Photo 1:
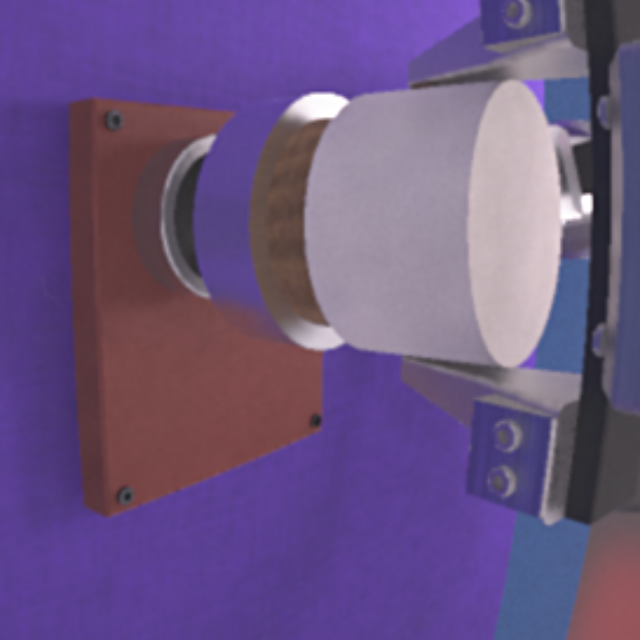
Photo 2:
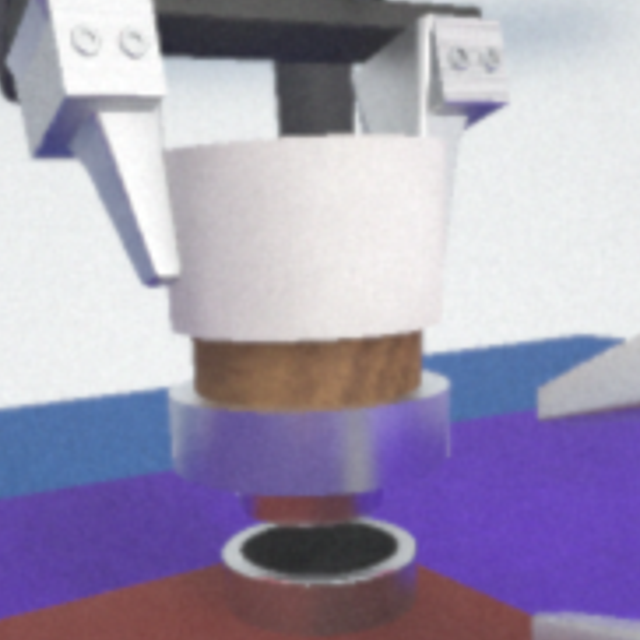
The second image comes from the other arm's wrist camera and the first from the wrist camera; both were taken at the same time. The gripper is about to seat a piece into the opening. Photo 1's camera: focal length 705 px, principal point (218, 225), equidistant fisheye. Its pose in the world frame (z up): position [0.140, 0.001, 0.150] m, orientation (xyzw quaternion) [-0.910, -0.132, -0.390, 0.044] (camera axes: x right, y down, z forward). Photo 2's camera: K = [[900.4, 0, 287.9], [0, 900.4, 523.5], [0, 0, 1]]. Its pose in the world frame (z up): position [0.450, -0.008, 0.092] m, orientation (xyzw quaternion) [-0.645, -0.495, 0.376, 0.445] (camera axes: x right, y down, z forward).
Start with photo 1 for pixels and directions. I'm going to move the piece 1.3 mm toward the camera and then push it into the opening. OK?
Not yet. That move goes the wrong way. Shift the piece 1.3 mm away from the camera. Then guide it straight in.
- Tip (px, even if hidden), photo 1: (246, 220)
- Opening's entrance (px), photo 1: (223, 216)
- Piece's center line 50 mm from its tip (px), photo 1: (426, 222)
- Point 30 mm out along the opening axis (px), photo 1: (316, 218)
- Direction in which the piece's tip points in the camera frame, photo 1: [-0.72, -0.01, 0.69]
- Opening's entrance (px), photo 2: (319, 545)
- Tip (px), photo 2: (311, 504)
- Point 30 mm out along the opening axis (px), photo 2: (314, 411)
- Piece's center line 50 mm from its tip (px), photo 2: (304, 266)
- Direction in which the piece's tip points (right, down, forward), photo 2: [0.04, 0.95, 0.32]
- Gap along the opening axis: 9.3 mm
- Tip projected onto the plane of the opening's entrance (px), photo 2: (312, 544)
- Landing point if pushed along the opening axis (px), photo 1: (219, 220)
